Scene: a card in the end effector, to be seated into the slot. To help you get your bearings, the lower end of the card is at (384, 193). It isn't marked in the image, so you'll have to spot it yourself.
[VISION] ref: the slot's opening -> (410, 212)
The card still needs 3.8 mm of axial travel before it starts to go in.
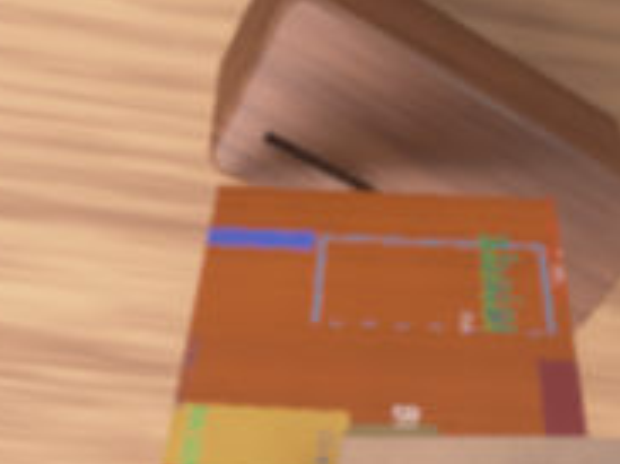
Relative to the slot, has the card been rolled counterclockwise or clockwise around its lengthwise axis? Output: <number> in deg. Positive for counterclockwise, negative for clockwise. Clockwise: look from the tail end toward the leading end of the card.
28
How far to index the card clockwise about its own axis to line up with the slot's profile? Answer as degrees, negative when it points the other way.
28
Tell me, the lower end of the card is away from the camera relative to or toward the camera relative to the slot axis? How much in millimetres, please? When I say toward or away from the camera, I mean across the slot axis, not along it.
6 mm toward
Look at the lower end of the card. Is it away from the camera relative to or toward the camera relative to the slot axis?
Toward
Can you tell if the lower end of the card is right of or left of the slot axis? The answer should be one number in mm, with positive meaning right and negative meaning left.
-3
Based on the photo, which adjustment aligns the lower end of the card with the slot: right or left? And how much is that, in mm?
3 mm right
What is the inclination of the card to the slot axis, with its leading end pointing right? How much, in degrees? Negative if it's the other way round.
7
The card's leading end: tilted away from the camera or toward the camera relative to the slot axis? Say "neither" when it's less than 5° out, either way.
Toward
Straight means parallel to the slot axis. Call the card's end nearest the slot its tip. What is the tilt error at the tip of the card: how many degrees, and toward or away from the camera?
8° toward the camera
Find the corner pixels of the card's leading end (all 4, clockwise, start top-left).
(226, 184), (545, 197), (544, 202), (226, 188)
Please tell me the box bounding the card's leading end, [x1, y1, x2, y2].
[226, 184, 545, 202]
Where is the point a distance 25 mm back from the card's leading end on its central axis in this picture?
(381, 296)
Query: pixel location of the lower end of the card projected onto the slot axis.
(412, 223)
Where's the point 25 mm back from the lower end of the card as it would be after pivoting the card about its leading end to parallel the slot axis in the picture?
(397, 273)
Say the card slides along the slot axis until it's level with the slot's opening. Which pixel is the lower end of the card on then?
(382, 182)
